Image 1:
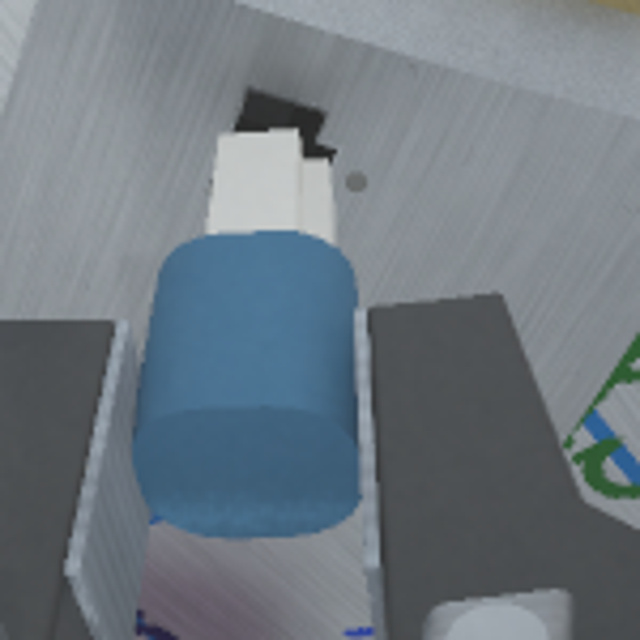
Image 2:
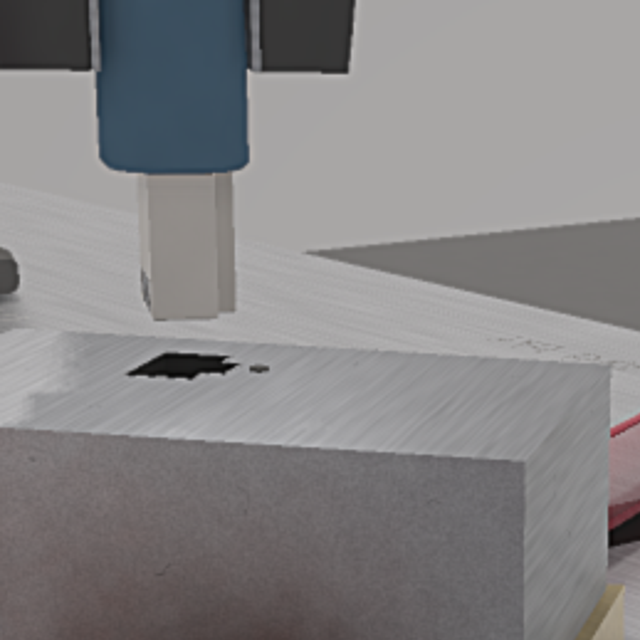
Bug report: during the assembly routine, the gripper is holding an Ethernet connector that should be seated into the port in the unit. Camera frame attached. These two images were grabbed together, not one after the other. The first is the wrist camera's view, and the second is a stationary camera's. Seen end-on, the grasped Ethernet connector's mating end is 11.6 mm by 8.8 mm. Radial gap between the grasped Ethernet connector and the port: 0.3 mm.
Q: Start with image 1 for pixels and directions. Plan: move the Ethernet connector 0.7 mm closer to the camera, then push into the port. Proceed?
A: Not yet. That move goes the wrong way. Turn the Ethernet connector 26° clockwise, as seen from its back end. Shift the Ethernet connector 0.7 mm farther from the camera. Then slide it straight in.
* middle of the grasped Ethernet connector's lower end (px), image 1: [266, 185]
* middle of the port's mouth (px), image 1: [265, 154]
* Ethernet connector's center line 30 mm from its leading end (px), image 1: [250, 441]
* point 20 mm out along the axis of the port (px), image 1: [256, 296]
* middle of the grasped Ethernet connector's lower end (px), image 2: [179, 309]
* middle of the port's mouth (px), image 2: [178, 365]
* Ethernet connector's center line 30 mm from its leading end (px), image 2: [169, 14]
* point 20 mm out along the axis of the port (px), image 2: [172, 173]
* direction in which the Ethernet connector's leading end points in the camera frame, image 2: [-0.04, 0.95, 0.30]
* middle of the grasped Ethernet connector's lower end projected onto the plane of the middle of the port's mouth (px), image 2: [181, 364]
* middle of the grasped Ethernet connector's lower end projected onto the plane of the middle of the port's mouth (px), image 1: [269, 148]
